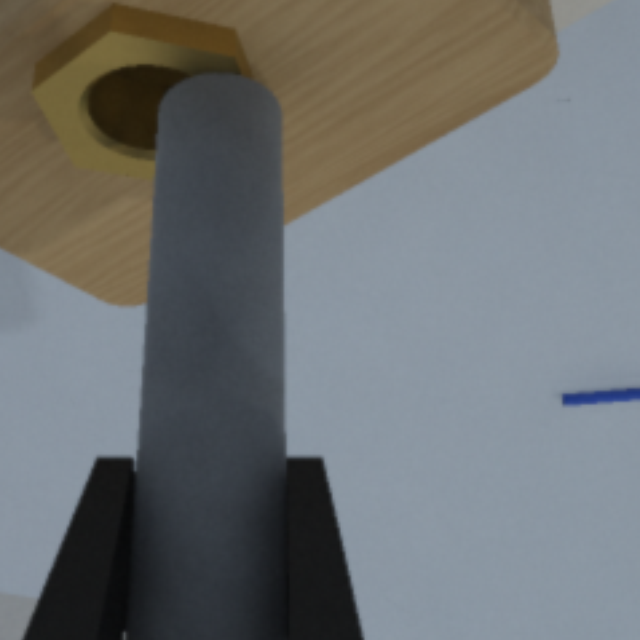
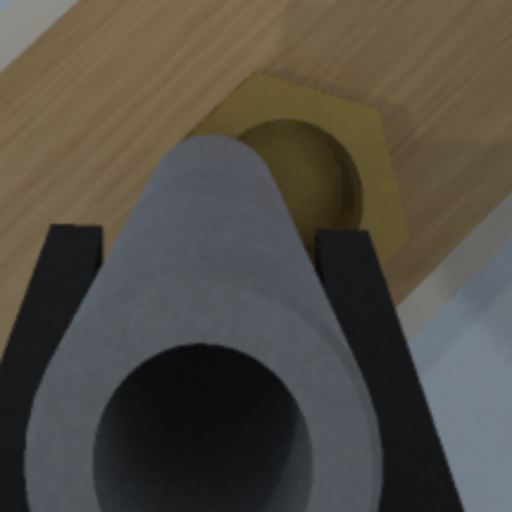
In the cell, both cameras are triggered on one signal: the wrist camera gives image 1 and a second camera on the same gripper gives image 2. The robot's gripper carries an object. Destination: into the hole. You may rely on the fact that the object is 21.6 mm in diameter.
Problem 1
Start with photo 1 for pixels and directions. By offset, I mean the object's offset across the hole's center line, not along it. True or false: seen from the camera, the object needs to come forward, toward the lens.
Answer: False

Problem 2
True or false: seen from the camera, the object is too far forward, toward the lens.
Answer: True

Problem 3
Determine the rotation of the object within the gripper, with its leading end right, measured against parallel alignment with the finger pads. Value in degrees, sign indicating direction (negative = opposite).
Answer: -0.3
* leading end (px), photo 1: [220, 115]
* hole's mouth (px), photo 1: [150, 114]
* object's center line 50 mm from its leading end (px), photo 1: [214, 363]
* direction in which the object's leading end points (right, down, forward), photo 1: [-0.01, -0.81, 0.58]
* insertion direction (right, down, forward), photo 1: [0.00, -0.81, 0.58]
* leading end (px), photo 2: [211, 202]
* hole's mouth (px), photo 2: [286, 198]
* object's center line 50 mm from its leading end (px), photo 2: [209, 255]
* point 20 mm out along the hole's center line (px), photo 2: [295, 214]
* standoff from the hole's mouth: 1.0 mm
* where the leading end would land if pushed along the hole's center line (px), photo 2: [211, 201]
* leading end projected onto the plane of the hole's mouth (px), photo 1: [220, 111]
